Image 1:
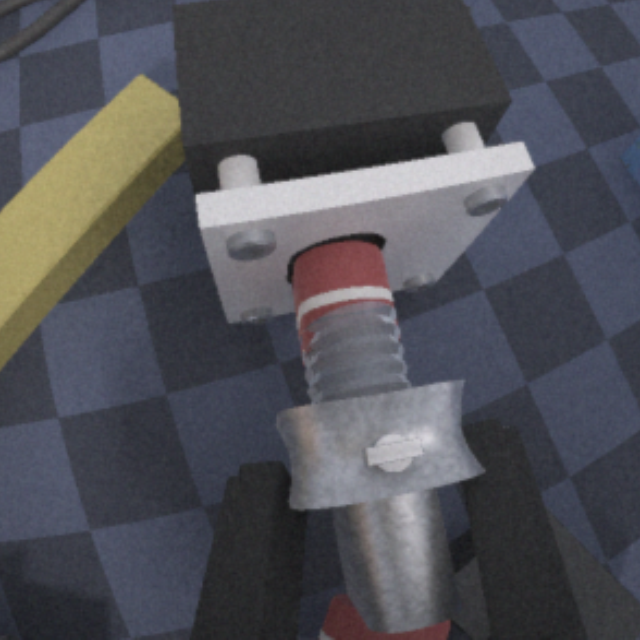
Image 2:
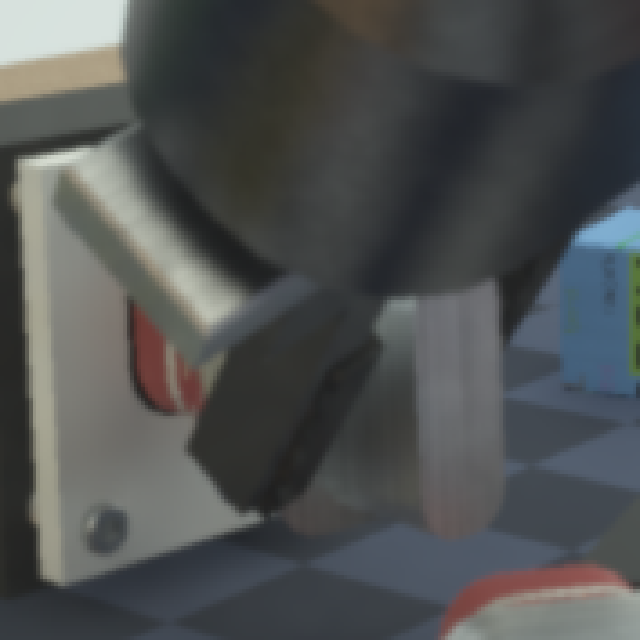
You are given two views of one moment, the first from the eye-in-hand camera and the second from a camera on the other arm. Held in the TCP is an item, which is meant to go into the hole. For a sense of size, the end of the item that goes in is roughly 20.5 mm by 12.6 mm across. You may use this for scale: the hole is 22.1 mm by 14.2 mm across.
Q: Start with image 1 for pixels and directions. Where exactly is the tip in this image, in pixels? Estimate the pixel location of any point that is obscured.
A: (334, 267)
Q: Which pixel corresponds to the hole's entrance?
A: (334, 262)
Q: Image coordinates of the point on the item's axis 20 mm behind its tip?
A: (358, 401)
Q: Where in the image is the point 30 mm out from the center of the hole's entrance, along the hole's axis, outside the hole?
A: (388, 461)
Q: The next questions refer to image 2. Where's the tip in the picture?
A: (179, 323)
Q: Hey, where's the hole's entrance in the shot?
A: (176, 321)
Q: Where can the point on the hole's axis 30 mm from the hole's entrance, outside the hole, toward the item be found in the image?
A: (356, 371)
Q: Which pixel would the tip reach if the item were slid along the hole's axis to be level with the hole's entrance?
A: (175, 322)
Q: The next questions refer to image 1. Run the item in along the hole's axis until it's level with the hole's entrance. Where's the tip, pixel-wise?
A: (333, 262)
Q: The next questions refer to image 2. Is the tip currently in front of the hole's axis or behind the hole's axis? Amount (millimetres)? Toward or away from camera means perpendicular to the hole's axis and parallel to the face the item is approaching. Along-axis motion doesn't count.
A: 0 mm
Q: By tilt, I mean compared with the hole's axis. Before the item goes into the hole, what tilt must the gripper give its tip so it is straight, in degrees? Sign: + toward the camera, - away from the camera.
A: +5.2°
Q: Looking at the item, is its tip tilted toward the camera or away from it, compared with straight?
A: away
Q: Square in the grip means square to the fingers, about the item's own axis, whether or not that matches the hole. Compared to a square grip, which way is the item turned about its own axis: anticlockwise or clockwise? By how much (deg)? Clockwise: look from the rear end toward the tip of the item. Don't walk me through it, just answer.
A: Clockwise, 18.9°
